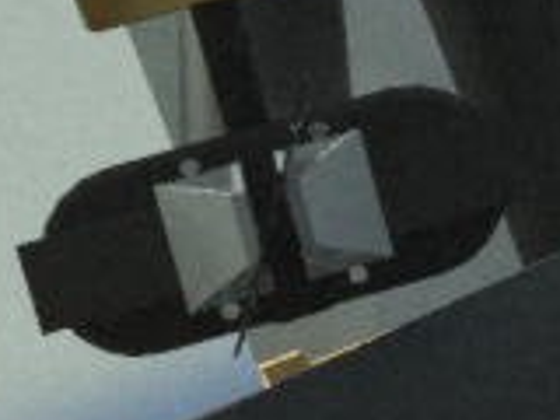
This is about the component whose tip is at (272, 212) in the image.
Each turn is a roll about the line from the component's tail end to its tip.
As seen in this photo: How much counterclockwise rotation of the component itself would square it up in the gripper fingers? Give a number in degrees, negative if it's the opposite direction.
+30
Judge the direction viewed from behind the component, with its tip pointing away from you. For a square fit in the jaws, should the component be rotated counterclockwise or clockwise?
Clockwise
